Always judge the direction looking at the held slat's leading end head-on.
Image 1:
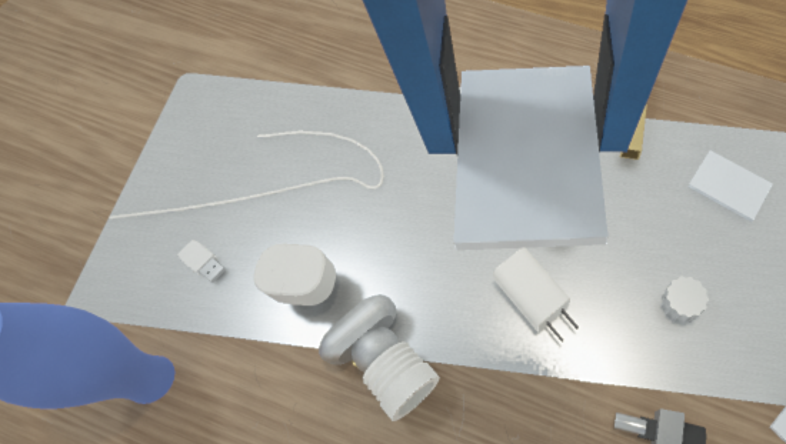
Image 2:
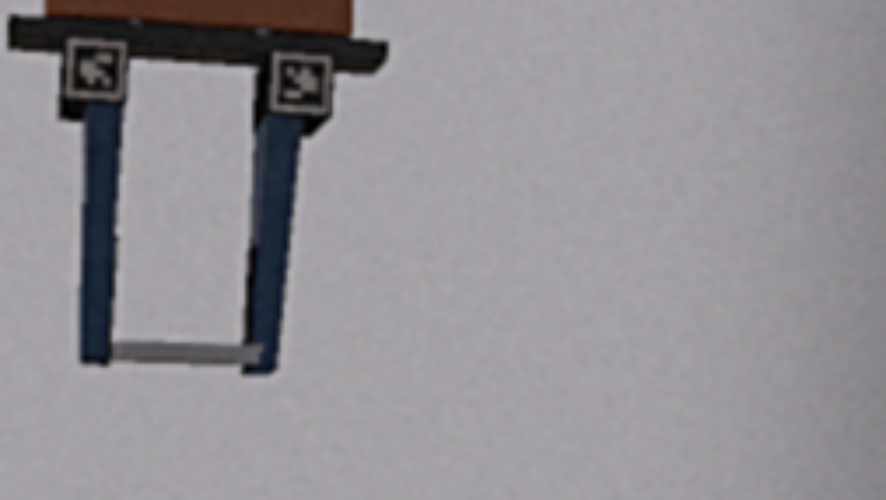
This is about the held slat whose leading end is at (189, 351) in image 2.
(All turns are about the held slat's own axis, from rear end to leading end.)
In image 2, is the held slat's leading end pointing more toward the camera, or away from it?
Toward

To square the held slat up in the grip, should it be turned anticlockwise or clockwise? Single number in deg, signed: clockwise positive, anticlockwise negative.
2

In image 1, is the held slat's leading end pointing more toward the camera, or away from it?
Toward

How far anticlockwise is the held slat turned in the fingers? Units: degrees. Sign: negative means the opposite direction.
2
